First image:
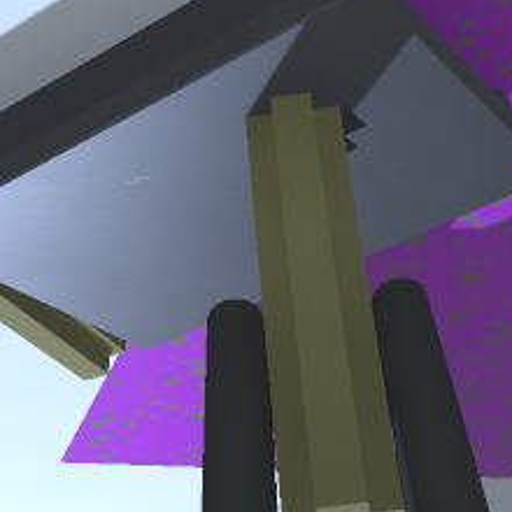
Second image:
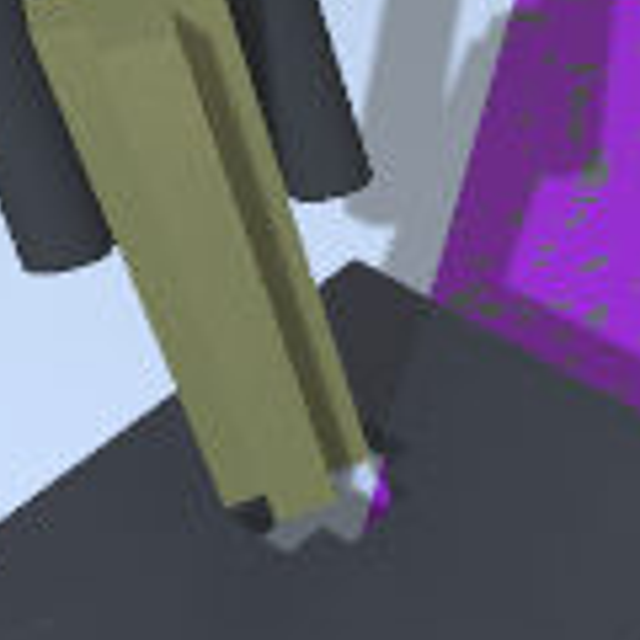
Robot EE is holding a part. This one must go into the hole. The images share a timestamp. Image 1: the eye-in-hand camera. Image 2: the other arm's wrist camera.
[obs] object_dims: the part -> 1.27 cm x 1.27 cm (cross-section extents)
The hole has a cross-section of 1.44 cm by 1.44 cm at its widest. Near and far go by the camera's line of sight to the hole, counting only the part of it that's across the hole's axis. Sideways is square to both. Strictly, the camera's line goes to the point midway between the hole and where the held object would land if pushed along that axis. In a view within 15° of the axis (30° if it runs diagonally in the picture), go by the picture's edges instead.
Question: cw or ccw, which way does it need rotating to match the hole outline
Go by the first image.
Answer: ccw
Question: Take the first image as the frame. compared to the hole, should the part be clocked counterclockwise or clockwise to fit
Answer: counterclockwise
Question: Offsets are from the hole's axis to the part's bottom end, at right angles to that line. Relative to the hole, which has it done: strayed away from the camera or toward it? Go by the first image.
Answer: toward
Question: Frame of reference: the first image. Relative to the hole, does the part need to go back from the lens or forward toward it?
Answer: Back from the lens, 3.4 mm.
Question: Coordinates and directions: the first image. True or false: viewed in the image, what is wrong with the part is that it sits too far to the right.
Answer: False
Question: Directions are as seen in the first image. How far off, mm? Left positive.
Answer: 2.0 mm
